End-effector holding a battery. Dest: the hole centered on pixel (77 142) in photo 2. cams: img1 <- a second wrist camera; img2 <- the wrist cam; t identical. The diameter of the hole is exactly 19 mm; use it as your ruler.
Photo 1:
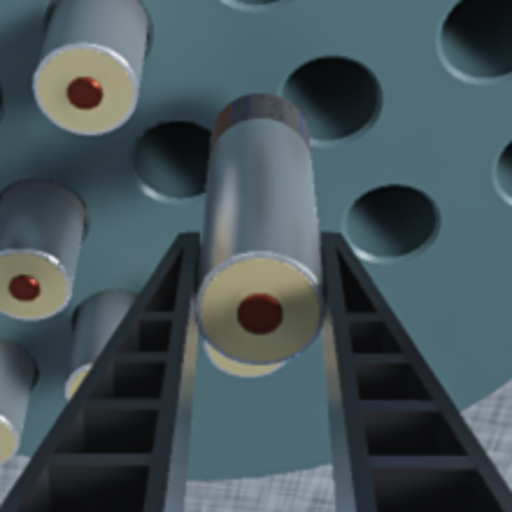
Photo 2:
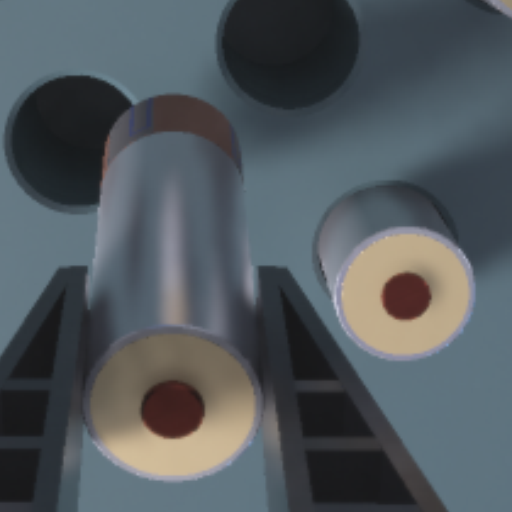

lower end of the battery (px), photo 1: (259, 138)
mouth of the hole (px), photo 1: (329, 102)
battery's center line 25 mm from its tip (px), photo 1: (259, 193)
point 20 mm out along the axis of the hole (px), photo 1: (334, 159)
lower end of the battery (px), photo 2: (172, 157)
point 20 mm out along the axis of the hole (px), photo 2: (68, 172)
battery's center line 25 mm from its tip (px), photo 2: (172, 236)
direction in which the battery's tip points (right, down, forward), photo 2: [0.04, -0.45, 0.89]
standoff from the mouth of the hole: 12 mm
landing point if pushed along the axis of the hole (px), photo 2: (173, 139)
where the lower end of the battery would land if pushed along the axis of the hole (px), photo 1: (259, 104)
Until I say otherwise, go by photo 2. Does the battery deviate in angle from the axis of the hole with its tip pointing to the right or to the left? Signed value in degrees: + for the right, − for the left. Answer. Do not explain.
0
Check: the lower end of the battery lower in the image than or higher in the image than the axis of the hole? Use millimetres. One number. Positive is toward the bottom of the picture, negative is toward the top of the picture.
-1
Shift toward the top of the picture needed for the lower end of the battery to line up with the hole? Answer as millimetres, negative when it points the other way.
-1
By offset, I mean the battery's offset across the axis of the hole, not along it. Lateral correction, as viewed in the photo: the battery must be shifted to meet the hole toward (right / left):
Left
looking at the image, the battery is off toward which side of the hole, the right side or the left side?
the right side
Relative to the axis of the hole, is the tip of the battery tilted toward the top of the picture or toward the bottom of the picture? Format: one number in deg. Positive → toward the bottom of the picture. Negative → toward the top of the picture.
-11
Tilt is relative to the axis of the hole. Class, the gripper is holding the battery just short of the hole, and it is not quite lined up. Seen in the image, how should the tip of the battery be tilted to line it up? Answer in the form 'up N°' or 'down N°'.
down 11°
